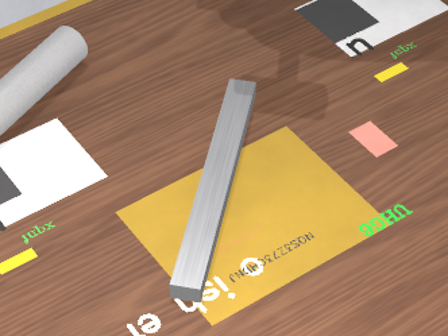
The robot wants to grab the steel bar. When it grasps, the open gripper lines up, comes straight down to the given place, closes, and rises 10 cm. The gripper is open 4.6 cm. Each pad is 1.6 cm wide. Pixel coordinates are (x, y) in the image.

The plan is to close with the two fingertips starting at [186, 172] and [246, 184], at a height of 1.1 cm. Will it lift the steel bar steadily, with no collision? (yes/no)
yes
